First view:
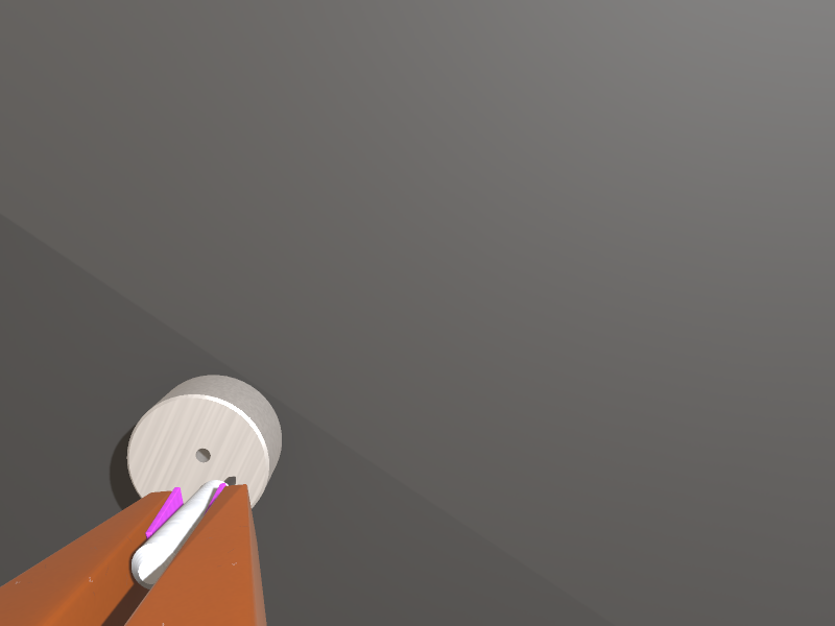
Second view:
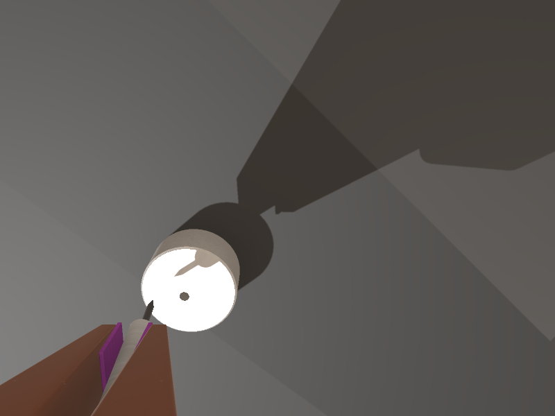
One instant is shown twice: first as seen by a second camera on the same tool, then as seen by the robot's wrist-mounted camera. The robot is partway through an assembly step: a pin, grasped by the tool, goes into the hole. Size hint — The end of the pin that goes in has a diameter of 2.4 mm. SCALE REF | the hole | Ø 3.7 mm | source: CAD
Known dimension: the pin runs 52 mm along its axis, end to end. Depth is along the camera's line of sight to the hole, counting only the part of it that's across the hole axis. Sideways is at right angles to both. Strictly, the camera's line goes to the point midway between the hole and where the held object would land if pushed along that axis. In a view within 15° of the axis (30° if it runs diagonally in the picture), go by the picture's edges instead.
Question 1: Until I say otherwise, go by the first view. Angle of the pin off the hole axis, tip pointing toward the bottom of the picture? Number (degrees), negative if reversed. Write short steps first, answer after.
Tip at (234, 477)
50 mm back along its center line: (154, 567)
If it were straight, that would be at (161, 600)
The difference has a component of 31.5 px toward the top of the picture
At about 5.51 px/mm, that's 31.5 / 5.51 = 5.7 mm
Its back end leans asin(5.7 / 50) = 7° that way, so its tip points toward the bottom of the picture
Answer: 7

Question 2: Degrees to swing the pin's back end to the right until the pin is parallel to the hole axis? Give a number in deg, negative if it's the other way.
1

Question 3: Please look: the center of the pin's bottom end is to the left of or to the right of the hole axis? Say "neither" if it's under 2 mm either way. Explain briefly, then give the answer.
Tip at (234, 477), hole at (203, 455)
Gap along the axis ≈ 8.1 mm
Pushed straight in, it lands at (243, 463)
Its miss has a component of 39.6 px to the right
Scale that way ≈ 4.08 px/mm
Offset = 39.6 / 4.08 = 9.7 mm
Answer: Right

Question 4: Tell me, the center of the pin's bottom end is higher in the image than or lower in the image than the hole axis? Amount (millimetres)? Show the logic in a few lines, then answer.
Tip at (234, 477), hole at (203, 455)
Gap along the axis ≈ 8.1 mm
Pushed straight in, it lands at (243, 463)
Its miss has a component of 7.9 px toward the bottom of the picture
Scale that way ≈ 3.86 px/mm
Offset = 7.9 / 3.86 = 2.0 mm
Answer: 2.0 mm lower
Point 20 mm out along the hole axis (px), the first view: (176, 490)
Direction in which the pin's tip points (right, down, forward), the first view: [0.03, -0.08, 1.00]
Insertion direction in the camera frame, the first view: [0.01, -0.19, 0.98]
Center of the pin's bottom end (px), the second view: (152, 300)
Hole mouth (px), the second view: (184, 296)
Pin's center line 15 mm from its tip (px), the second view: (142, 328)
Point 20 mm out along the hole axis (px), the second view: (173, 326)
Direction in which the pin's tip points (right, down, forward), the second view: [-0.01, -0.43, 0.90]
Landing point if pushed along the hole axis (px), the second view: (157, 289)
